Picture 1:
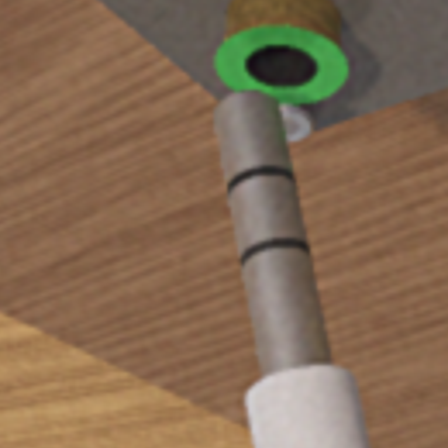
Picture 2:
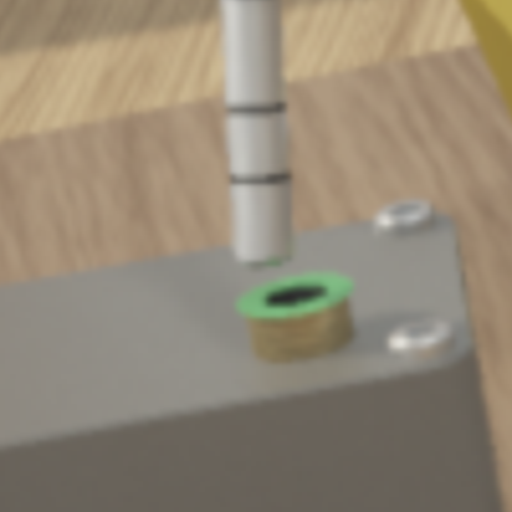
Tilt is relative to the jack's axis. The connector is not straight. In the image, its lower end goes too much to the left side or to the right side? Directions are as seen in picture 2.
left
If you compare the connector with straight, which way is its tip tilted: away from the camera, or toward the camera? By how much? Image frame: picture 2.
Toward the camera, 10 degrees
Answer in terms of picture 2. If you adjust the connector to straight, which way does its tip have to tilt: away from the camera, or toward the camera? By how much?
Away from the camera, 10 degrees
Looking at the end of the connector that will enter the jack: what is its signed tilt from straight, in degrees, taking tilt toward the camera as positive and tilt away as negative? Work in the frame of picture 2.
10°
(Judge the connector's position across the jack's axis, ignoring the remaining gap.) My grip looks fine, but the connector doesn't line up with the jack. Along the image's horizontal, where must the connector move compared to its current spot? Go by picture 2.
To the right of it.
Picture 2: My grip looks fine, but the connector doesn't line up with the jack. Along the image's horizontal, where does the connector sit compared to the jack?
To the left of it.
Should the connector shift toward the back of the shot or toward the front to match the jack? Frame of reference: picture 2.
Toward the back
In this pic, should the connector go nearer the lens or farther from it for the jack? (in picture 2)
Farther
